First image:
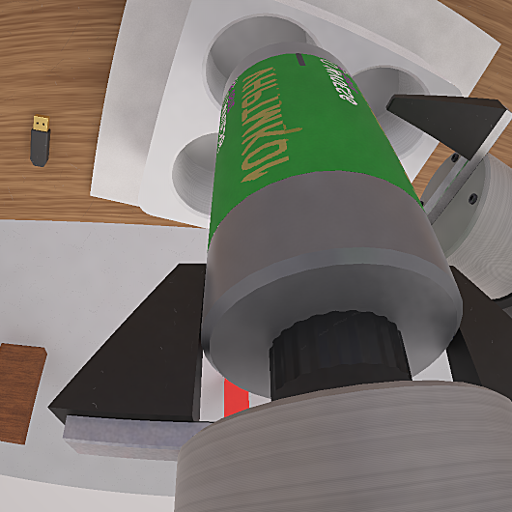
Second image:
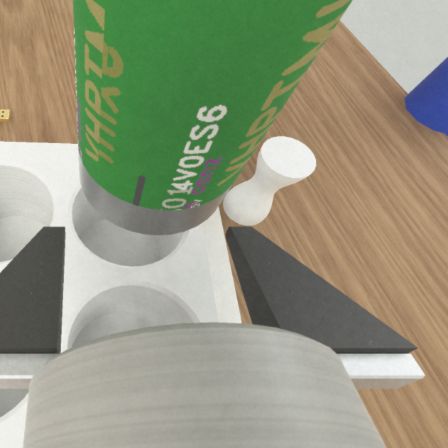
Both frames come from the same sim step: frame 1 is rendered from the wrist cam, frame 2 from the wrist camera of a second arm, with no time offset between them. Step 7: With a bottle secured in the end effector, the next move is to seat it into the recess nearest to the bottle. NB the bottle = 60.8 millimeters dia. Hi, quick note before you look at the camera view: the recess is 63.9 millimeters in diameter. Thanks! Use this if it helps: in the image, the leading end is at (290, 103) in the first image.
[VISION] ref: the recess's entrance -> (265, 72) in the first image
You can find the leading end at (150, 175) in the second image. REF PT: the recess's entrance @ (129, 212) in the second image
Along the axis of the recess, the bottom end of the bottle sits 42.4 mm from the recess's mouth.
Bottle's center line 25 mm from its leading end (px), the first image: (295, 128)
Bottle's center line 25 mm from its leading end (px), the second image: (162, 129)
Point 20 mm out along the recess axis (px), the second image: (135, 190)
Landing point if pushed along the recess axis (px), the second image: (133, 225)
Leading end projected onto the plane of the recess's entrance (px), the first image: (280, 74)
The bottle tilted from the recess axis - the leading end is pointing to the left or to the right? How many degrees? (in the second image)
2° right
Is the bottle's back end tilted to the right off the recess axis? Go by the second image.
No
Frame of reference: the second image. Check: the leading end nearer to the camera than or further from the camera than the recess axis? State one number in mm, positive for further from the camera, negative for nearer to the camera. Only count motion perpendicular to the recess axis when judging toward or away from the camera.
-7.3
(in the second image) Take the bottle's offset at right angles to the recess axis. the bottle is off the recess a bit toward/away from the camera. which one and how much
toward, 7.3 mm
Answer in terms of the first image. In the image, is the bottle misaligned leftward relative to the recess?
No
